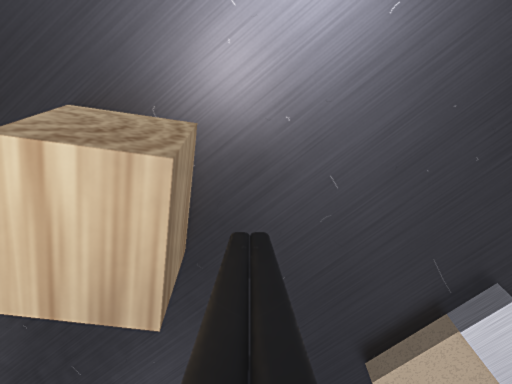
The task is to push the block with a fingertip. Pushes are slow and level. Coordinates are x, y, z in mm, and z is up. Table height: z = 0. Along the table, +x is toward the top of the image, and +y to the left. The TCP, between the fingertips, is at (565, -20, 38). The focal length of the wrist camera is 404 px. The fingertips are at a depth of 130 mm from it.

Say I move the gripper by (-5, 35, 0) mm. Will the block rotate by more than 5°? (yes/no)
yes

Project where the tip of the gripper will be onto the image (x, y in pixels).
(141, 255)
